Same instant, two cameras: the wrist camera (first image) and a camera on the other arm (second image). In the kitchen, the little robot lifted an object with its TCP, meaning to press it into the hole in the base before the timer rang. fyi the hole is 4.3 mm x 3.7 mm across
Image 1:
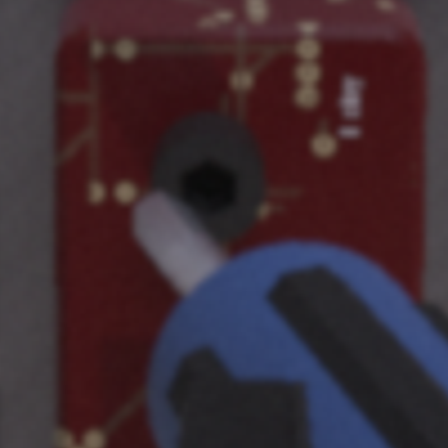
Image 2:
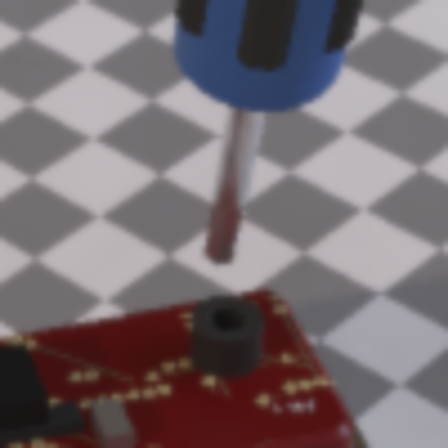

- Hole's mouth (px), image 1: (208, 189)
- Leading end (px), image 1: (157, 216)
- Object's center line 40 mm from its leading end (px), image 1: (320, 421)
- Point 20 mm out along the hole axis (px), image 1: (210, 281)
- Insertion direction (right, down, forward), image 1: [0.00, -0.20, 0.98]
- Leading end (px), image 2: (219, 253)
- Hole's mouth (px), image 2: (227, 318)
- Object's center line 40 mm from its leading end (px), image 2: (266, 1)
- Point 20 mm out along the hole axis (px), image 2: (234, 173)
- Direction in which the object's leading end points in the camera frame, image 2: [0.00, 0.61, 0.79]
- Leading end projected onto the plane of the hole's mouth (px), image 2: (217, 298)
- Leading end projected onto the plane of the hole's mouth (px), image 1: (158, 189)
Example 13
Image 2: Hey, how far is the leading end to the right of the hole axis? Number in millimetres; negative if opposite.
-1
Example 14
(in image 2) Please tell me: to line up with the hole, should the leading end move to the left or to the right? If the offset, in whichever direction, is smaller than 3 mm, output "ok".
ok
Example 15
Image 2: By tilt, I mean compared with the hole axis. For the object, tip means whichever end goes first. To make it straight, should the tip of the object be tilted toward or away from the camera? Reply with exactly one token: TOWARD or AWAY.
TOWARD
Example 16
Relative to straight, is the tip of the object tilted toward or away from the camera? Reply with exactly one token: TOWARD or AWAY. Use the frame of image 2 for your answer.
AWAY
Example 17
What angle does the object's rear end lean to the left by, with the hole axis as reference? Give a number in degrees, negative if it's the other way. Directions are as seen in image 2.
-5
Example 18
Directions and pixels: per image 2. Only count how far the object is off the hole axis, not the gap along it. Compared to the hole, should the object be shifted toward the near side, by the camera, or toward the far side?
Toward the near side, 3 mm.
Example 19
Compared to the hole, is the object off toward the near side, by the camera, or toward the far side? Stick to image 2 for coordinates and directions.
Toward the far side, 3 mm.
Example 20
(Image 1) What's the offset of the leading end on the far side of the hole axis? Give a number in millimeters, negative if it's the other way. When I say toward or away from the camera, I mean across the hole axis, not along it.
0
